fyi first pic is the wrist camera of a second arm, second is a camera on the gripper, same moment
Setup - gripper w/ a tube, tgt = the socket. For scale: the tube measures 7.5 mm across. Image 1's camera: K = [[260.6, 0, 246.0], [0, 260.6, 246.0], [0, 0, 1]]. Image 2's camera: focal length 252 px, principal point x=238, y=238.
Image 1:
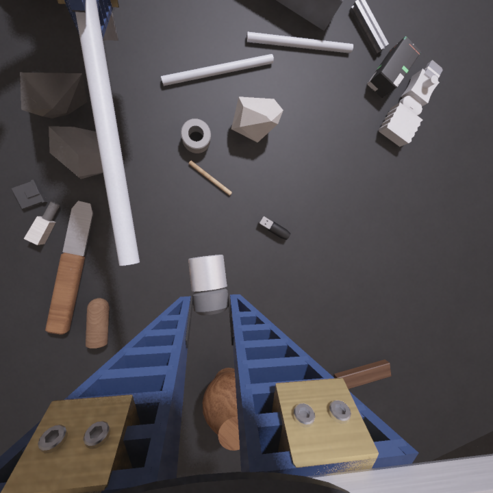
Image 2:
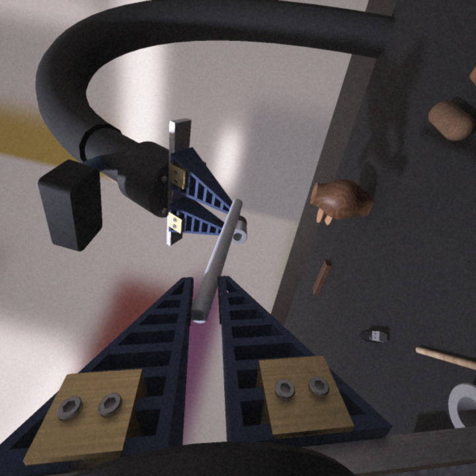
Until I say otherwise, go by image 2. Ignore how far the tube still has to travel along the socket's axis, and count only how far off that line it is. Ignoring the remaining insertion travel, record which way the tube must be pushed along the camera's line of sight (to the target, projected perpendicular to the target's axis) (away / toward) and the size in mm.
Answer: Away, 31 mm
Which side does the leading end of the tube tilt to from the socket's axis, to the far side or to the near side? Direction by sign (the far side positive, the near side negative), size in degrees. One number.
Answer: 2.6
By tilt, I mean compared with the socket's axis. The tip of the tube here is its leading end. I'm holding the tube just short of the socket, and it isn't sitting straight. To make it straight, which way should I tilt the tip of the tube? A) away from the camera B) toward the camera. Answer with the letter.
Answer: B
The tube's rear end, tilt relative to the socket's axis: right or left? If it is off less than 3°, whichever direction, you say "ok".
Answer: Left
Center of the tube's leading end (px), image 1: x=129, y=263
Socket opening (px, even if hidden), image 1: x=205, y=256
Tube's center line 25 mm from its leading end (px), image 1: x=119, y=201
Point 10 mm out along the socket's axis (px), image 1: x=203, y=234
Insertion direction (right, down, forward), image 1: [0.12, 0.99, -0.05]
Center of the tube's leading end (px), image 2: x=237, y=203
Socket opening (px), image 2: x=237, y=237
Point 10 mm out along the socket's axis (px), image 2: x=237, y=244
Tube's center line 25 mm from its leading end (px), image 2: x=232, y=218
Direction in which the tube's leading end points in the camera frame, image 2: [0.14, -0.52, 0.84]
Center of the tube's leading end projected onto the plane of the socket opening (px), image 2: x=237, y=203
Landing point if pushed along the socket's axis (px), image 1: x=129, y=265
